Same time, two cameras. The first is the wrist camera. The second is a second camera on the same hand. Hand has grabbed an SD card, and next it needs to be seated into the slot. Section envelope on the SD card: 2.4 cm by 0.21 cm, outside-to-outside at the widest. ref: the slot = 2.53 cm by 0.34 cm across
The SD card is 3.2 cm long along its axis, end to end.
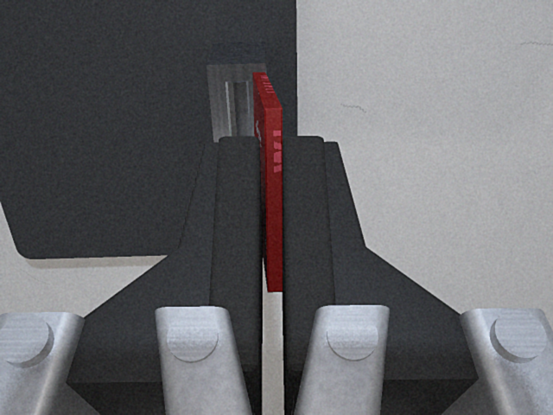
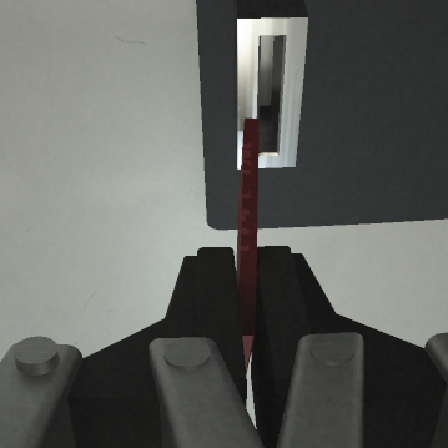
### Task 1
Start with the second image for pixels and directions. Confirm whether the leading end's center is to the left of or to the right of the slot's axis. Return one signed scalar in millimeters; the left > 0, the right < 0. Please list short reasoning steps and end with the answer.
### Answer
Leading end at (247, 162), slot at (269, 100)
Gap along the axis ≈ 8.8 mm
Pushed straight in, it lands at (244, 123)
Its miss has a component of 27.4 px to the left
Scale that way ≈ 6.07 px/mm
Offset = 27.4 / 6.07 = 4.5 mm
So: 4.5

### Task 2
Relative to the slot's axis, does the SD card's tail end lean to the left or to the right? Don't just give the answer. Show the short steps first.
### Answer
Leading end at (247, 162)
20 mm back along its center line: (244, 280)
If it were straight, that would be at (256, 267)
The difference has a component of 13.4 px to the left
At about 7.12 px/mm, that's 13.4 / 7.12 = 1.9 mm
Its tail end leans asin(1.9 / 20) = 5° that way, so its leading end points to the right
So: left

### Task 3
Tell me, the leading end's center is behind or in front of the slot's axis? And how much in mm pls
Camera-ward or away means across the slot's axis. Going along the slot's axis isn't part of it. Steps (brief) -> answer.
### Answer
The second image: leading end at (247, 162), slot at (269, 100)
The first image: leading end at (260, 141), slot at (241, 146)
Let g be the gap along the axis, d the offset away from the second image's camera, and s the offset to the right in the second image
s ≈ -4.5 mm
In the second image it looks 9.2 mm out along the axis: 0.67 g + 0.74 d + 0.02 s = 9.2
In the first image it looks -1.1 mm out along the axis: 0.44 g - 0.87 d + 0.22 s = -1.1
Solving: g = 8.8 mm, d = 4.6 mm
So: behind, 4.6 mm

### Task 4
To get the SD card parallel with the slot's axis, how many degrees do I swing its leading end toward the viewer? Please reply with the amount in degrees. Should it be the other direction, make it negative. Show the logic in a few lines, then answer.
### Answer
Leading end at (247, 162)
20 mm back along its center line: (244, 280)
If it were straight, that would be at (256, 267)
The difference has a component of 14.1 px away from the viewer
At about 3.89 px/mm, that's 14.1 / 3.89 = 3.6 mm
Its tail end leans asin(3.6 / 20) = 10° that way, so its leading end points toward the viewer
So: -10

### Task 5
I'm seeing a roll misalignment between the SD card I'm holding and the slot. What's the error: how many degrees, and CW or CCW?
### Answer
2° CW

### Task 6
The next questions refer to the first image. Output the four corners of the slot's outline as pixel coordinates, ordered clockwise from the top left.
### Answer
(227, 83), (246, 82), (253, 201), (236, 202)

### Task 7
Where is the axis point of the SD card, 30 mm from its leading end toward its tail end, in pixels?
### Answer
(273, 200)

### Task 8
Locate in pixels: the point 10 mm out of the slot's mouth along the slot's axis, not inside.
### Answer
(238, 170)

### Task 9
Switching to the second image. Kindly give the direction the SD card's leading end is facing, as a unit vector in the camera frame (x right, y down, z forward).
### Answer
[0.05, -0.83, 0.56]

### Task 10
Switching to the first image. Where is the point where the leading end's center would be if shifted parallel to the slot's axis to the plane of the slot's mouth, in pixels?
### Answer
(261, 121)

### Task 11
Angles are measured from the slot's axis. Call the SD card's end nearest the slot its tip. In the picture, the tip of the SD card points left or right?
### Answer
left

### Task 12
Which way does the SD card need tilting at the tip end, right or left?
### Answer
Right
